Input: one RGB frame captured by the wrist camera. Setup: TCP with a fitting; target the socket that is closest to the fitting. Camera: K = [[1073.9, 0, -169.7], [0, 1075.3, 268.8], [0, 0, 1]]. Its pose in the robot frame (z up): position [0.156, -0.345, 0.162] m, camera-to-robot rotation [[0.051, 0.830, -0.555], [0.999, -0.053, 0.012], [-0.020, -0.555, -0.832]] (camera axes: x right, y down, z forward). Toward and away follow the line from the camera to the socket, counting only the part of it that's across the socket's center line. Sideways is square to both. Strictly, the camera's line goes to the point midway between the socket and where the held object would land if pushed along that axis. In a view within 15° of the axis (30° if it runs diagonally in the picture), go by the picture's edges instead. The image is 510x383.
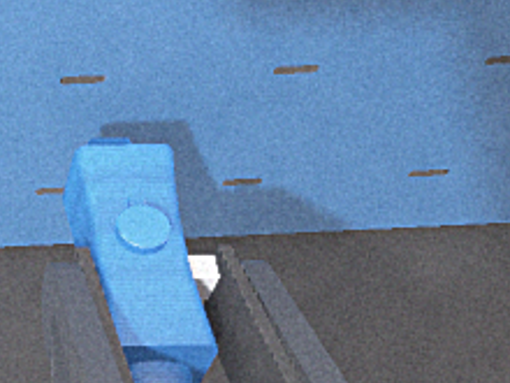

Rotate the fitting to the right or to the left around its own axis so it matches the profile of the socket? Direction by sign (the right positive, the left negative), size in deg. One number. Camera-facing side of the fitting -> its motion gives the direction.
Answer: 0
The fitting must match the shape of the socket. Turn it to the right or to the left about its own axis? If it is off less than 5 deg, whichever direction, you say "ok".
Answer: ok
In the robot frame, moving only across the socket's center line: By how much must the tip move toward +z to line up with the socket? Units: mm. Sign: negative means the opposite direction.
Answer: 3
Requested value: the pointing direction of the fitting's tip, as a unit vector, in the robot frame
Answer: [-1.00, 0.05, 0.00]
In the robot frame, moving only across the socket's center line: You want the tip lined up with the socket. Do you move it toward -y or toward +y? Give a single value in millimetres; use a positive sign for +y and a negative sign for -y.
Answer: -3
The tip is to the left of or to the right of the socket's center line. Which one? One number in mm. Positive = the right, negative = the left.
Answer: 2
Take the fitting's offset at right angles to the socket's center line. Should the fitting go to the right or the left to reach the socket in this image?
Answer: The left
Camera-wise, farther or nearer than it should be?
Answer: Farther
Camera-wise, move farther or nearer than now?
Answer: Nearer
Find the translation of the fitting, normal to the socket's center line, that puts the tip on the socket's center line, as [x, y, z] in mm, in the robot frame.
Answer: [0.0, -2.7, 3.2]
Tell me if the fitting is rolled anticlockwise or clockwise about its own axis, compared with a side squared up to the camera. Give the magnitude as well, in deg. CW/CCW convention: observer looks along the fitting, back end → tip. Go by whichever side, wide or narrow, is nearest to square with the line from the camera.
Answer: clockwise, 18 deg
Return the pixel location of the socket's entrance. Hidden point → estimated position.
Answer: [83, 79]
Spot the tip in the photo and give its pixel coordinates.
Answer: [108, 140]
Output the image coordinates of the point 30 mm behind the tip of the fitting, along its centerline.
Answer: [142, 316]
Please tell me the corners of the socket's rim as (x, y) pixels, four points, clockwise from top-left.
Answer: [61, 76], [106, 74], [104, 82], [59, 84]
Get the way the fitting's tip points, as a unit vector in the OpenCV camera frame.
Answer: [0.00, -0.83, 0.55]
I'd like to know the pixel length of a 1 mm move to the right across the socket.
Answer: 7.0
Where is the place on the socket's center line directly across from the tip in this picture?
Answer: [94, 126]
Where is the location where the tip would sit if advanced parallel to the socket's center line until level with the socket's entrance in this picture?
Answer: [97, 94]
